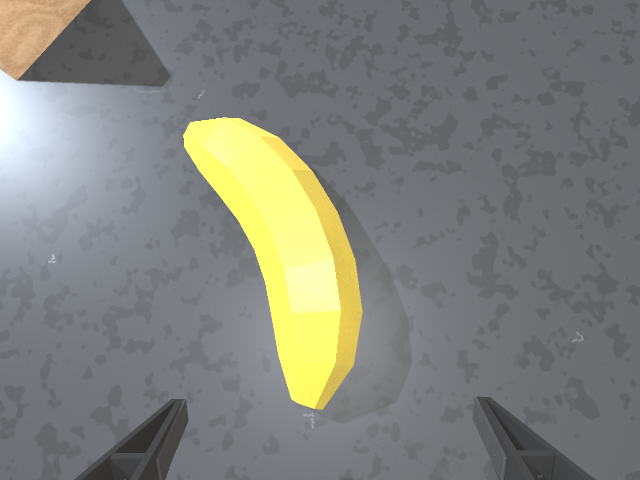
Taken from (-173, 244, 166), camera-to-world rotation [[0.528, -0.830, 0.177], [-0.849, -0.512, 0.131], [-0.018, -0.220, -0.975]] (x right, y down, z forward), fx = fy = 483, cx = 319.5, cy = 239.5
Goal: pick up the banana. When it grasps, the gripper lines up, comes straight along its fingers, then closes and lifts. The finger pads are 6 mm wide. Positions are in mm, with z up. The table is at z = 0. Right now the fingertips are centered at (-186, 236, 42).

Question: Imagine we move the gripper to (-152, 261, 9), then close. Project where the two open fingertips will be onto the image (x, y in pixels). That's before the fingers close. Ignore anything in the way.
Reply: (213, 264) and (425, 261)

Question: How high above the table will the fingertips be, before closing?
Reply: 9 mm

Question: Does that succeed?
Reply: Yes

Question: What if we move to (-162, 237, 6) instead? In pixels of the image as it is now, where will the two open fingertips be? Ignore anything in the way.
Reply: (257, 330) and (472, 328)
